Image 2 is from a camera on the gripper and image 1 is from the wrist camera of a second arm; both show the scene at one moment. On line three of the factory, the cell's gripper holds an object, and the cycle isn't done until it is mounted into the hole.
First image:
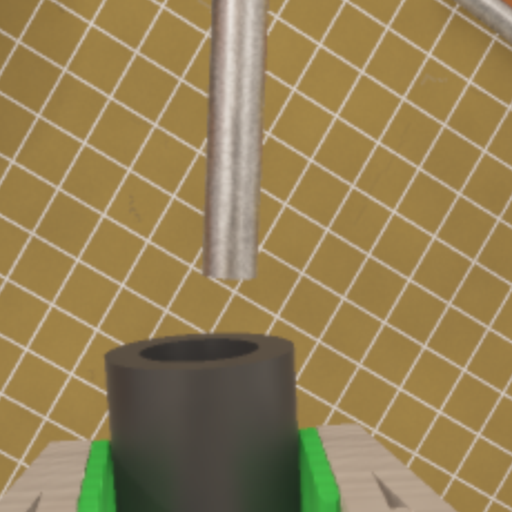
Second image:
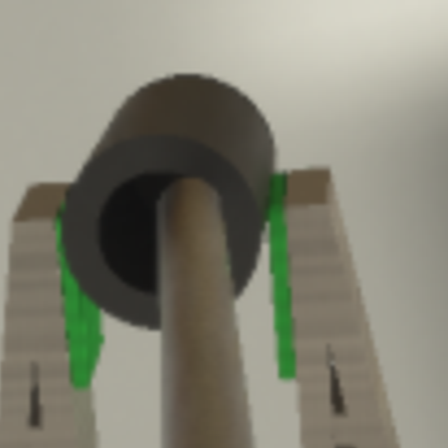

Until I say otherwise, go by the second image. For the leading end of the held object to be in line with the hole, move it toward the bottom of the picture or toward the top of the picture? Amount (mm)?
Down, 4.0 mm

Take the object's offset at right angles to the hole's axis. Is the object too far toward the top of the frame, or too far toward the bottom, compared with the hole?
Too far toward the top

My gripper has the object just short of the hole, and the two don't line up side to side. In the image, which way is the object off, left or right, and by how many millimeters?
Right, 3.3 mm

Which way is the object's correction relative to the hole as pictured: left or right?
Left

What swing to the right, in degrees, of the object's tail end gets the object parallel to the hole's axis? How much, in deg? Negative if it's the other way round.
-5

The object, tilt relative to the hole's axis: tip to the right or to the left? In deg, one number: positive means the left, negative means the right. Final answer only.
5
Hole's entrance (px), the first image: (198, 349)
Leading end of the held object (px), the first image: (229, 275)
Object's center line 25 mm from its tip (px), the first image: (239, 23)
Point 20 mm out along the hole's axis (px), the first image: (186, 147)
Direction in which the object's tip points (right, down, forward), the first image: [-0.03, 0.99, 0.17]
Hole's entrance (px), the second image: (160, 233)
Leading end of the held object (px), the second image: (189, 208)
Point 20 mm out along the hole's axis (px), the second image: (139, 289)
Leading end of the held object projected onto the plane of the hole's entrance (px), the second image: (195, 191)
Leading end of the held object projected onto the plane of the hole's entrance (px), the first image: (232, 340)
